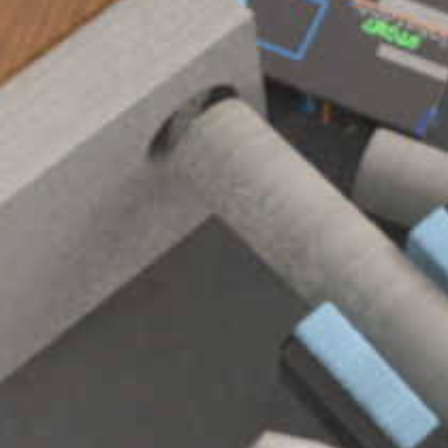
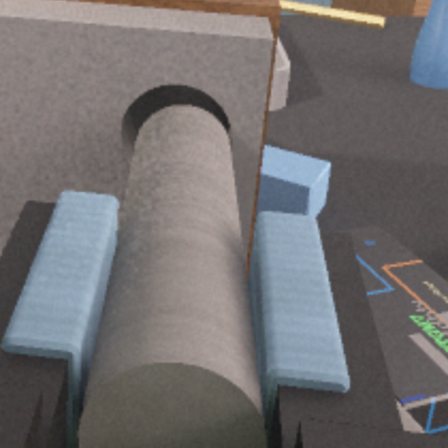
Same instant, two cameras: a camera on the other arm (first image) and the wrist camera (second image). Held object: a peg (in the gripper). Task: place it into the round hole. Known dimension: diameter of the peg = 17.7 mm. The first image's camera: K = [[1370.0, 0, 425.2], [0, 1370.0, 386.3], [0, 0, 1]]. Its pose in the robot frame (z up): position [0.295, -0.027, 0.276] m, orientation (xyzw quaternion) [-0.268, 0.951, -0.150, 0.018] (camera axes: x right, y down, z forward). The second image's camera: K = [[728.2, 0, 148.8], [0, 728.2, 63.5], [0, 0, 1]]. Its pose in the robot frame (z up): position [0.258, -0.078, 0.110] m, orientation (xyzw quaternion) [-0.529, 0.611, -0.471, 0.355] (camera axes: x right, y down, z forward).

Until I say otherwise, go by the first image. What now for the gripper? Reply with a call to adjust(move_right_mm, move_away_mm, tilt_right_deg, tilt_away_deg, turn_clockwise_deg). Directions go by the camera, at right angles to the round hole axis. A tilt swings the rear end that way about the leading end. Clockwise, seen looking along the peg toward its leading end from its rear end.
adjust(-1.2, -1.6, -2, 1, 0)
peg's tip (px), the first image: (209, 138)
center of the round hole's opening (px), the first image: (193, 130)
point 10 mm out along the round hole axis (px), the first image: (229, 168)
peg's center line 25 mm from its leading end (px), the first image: (305, 230)
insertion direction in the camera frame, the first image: [-0.68, -0.71, 0.19]
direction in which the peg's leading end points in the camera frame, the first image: [-0.70, -0.68, 0.20]
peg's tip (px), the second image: (182, 149)
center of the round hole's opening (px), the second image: (175, 137)
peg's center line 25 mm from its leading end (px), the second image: (180, 213)
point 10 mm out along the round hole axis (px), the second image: (172, 159)
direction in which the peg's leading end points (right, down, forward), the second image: [0.06, -0.28, 0.96]
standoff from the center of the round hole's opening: 3 mm
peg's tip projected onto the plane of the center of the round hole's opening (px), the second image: (183, 144)
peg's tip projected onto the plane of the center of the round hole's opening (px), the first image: (200, 128)
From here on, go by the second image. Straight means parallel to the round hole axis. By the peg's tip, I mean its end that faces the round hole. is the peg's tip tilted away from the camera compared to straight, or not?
yes
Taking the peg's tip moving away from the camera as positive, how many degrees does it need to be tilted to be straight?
-1.6°
